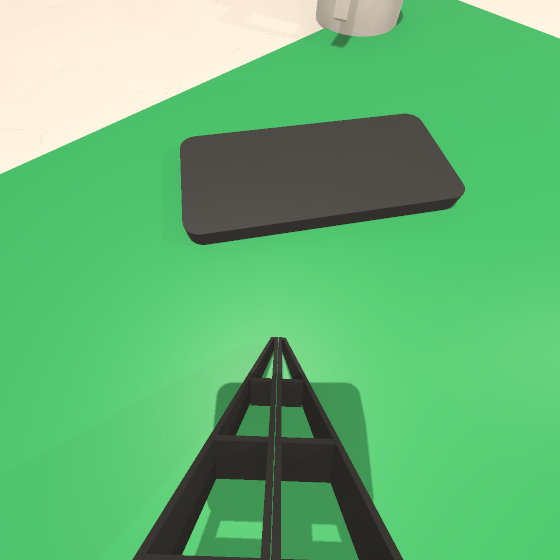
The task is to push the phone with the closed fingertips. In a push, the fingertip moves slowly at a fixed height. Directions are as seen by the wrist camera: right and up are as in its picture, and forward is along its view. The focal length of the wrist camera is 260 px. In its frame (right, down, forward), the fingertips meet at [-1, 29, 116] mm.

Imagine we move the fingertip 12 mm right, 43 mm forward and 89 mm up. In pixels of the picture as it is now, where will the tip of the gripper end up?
[298, 181]

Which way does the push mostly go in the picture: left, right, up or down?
up

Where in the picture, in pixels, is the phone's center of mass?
[316, 171]

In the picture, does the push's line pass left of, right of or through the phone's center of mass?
Left of it

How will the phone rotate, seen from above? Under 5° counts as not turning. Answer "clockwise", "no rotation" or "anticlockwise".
clockwise

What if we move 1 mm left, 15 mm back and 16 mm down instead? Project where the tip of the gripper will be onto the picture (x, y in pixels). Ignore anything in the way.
[276, 393]

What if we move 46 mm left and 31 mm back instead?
[136, 367]

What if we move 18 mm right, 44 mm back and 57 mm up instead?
[340, 177]

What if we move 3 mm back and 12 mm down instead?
[278, 372]
